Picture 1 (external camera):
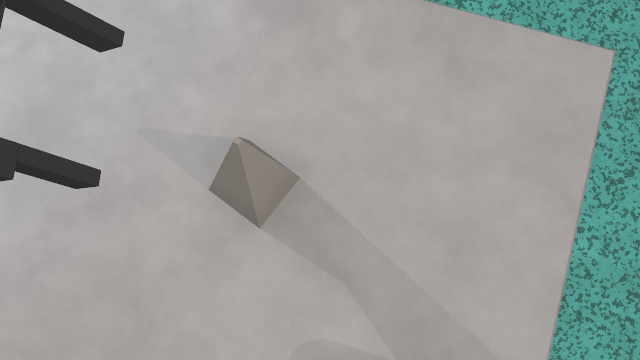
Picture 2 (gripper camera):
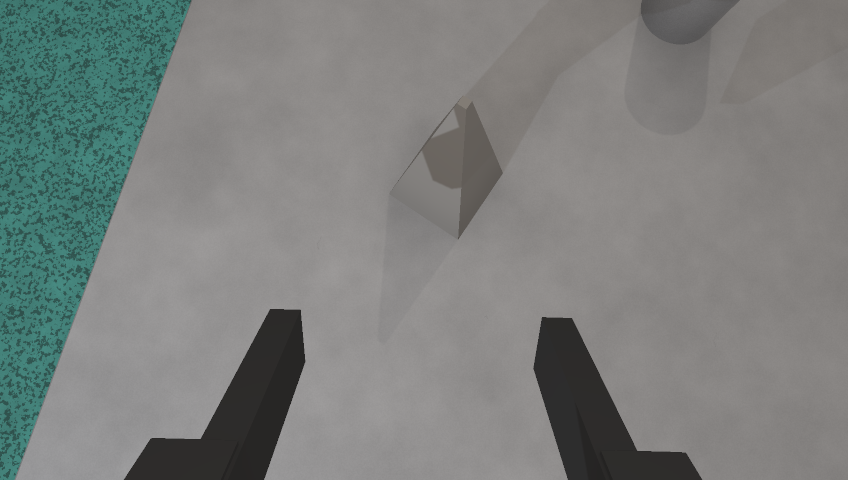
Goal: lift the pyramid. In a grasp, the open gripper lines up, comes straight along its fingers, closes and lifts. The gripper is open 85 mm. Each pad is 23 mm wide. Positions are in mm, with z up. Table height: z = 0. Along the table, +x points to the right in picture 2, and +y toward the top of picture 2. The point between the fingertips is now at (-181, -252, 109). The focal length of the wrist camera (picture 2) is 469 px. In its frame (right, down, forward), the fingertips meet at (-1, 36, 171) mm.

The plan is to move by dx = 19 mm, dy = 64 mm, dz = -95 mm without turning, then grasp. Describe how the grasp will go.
It slips out as the fingers close.

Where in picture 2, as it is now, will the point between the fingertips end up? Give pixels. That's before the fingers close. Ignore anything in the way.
(451, 221)

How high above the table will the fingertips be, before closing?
14 mm
